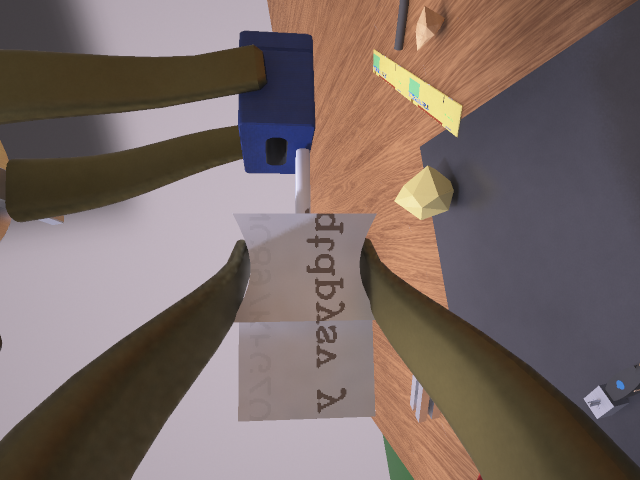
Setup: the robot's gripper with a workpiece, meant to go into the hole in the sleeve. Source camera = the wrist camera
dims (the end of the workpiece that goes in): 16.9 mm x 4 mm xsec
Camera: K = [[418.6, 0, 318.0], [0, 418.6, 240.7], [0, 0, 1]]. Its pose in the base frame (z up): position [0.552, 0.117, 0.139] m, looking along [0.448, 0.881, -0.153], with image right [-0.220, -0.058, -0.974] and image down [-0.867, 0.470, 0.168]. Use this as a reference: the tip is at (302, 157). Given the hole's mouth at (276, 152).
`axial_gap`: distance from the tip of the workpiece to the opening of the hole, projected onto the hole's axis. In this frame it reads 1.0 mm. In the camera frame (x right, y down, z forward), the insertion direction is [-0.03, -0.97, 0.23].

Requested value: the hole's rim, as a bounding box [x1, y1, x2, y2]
[265, 137, 287, 165]
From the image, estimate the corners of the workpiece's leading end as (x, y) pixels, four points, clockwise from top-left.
(296, 148), (309, 148), (307, 165), (295, 165)
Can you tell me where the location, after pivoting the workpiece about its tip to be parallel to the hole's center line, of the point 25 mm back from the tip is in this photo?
(304, 238)
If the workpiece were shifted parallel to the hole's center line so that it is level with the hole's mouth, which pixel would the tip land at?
(302, 154)
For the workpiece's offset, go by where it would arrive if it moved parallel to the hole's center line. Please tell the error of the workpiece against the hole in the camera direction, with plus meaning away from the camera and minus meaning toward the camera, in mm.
+1 mm
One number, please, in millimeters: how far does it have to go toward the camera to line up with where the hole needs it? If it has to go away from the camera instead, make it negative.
+1 mm
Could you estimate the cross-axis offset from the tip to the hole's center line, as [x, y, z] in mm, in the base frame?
[1.0, -1.3, 7.6]
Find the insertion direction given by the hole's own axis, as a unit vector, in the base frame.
[0.95, -0.25, -0.17]
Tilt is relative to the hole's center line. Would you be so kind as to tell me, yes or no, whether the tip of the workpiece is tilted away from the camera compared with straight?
No
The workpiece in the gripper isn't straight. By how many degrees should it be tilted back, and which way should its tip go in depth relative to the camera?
6.0°, tip away from the camera
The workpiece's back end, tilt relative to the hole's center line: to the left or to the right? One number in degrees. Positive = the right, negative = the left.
-0.5
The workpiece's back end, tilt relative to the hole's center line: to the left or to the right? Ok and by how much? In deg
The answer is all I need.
0.5° left
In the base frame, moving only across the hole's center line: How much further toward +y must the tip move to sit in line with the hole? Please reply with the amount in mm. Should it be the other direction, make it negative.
-1
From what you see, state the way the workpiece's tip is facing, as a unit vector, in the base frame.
[0.92, -0.35, -0.17]
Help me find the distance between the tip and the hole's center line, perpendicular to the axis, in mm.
8
